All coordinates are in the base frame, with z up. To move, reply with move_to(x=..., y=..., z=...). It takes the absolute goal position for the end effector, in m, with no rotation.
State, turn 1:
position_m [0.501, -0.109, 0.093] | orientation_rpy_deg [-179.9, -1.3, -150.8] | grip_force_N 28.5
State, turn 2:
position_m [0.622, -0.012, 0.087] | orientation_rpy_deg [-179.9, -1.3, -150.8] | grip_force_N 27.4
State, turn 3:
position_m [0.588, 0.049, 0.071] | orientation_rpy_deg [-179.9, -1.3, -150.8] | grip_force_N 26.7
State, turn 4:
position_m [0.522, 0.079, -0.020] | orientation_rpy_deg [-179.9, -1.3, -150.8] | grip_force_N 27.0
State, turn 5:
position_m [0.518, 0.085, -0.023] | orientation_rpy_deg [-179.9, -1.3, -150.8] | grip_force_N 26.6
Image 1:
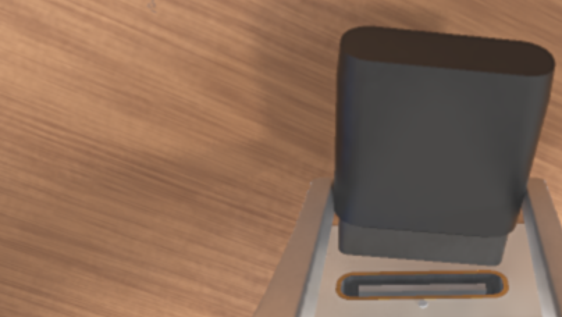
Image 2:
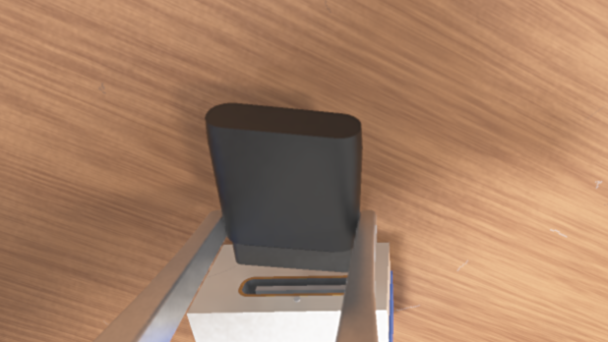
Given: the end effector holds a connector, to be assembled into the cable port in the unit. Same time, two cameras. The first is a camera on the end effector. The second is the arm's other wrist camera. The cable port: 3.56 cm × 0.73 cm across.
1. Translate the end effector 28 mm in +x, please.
move_to(x=0.546, y=0.085, z=-0.023)
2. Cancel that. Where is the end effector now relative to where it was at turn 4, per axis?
[-0.004, 0.006, -0.003]
